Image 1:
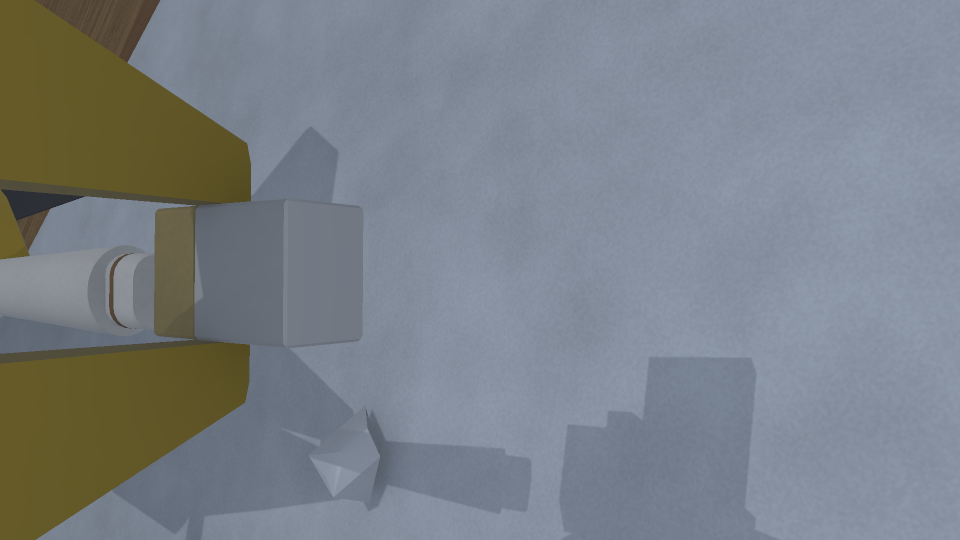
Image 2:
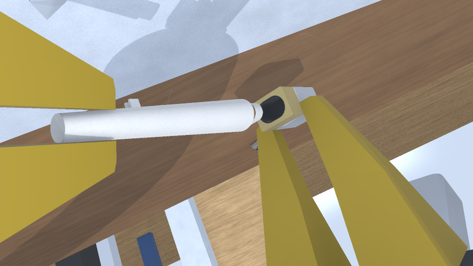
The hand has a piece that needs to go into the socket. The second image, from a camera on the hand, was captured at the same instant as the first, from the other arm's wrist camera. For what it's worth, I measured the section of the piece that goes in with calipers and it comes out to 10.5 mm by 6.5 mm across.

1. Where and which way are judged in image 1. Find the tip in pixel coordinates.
(154, 291)
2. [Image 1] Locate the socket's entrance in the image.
(197, 272)
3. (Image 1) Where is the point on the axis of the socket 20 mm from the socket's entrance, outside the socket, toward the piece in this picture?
(113, 272)
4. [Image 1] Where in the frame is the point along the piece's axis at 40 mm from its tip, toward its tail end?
(18, 287)
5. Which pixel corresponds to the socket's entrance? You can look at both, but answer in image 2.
(271, 109)
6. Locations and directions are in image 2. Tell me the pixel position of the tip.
(252, 114)
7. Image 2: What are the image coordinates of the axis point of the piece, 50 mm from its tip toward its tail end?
(133, 123)
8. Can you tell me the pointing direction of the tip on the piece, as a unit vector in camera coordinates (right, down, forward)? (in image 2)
[0.65, -0.08, 0.76]
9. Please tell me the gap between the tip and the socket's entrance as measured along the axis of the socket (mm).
9.0 mm
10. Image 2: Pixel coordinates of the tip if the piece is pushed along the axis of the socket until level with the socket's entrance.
(266, 113)
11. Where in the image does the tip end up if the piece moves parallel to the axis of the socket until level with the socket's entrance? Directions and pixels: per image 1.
(194, 292)
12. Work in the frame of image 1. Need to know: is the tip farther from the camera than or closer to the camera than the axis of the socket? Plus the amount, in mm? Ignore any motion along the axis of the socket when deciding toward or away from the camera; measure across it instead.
Closer, 0.3 mm
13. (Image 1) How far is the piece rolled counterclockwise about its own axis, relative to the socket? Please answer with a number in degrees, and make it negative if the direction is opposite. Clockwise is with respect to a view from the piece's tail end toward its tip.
0
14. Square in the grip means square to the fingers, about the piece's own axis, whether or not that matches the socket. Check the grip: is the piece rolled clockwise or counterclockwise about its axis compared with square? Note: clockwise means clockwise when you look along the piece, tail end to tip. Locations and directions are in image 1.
Counterclockwise
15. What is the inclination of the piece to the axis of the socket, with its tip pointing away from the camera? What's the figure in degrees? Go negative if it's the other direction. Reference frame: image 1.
0
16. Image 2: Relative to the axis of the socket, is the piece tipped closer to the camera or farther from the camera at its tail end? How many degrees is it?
0 degrees
